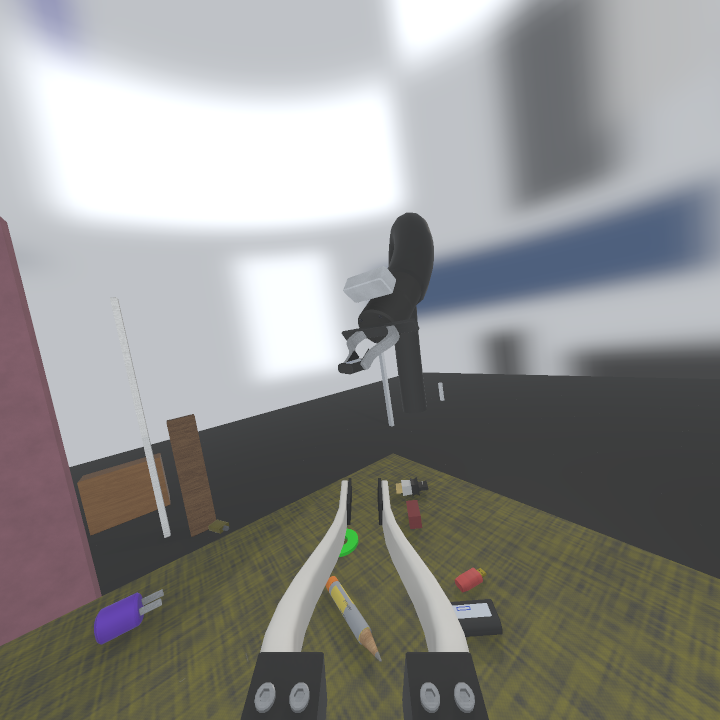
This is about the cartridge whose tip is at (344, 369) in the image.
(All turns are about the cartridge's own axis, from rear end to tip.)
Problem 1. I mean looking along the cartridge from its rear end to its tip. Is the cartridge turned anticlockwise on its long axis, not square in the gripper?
Yes
